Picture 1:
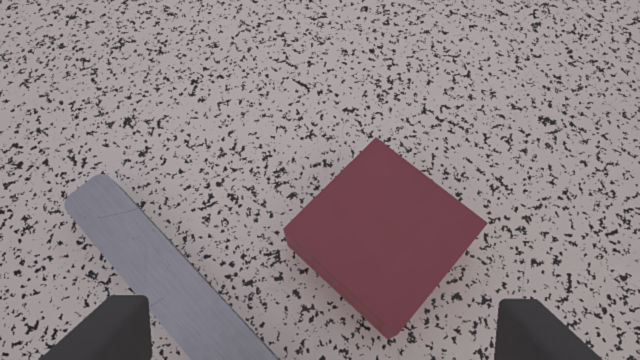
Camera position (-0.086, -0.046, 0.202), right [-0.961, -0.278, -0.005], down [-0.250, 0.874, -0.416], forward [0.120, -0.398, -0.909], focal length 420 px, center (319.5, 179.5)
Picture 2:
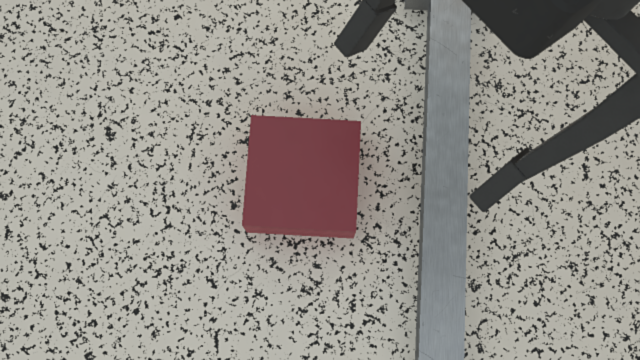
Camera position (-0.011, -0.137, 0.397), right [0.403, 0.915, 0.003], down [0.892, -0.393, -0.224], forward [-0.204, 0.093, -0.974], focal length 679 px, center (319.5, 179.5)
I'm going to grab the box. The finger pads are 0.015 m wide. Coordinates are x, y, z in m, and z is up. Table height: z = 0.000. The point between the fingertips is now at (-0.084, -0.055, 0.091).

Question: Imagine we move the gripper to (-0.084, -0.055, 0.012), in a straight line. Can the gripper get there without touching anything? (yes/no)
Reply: no
